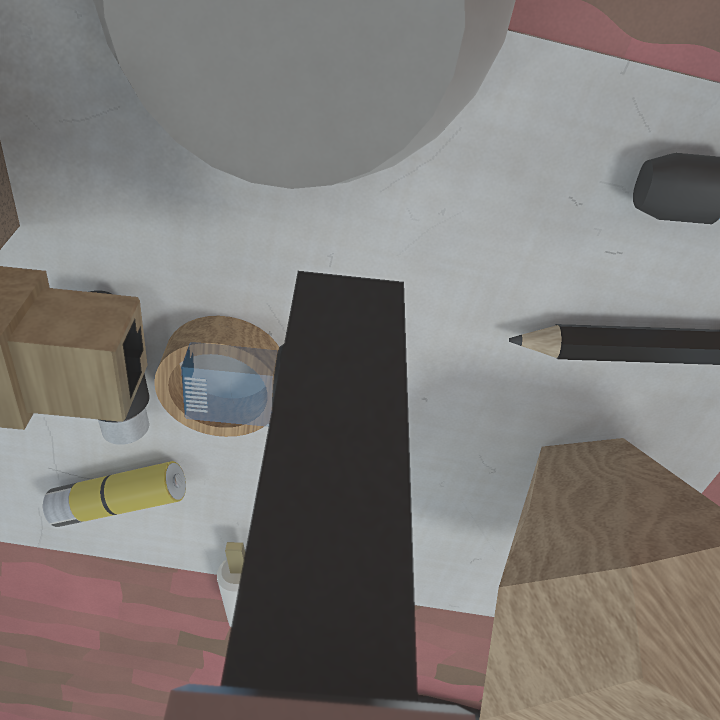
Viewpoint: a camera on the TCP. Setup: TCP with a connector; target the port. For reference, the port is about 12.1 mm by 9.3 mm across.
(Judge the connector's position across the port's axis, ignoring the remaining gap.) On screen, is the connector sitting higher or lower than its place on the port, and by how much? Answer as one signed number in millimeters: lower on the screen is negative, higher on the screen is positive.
-2.7 mm
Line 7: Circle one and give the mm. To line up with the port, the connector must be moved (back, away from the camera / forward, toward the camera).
Forward, toward the camera, 1.4 mm
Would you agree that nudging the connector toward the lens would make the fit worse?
No
